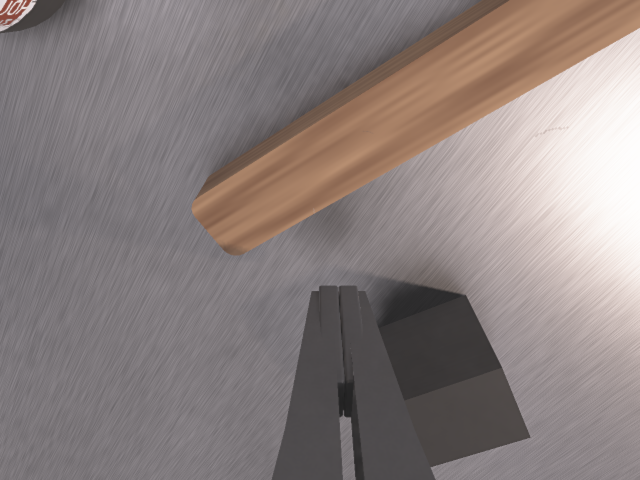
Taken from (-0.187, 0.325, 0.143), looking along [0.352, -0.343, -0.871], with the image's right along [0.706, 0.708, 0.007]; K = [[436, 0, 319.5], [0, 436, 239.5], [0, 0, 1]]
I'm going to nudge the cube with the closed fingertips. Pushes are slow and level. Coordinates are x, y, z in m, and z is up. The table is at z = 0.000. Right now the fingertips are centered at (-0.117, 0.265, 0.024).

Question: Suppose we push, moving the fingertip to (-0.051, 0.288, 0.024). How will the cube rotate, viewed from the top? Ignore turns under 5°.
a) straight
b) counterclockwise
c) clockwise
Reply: c

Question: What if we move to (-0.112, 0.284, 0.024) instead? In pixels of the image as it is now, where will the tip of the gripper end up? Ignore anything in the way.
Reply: (388, 279)
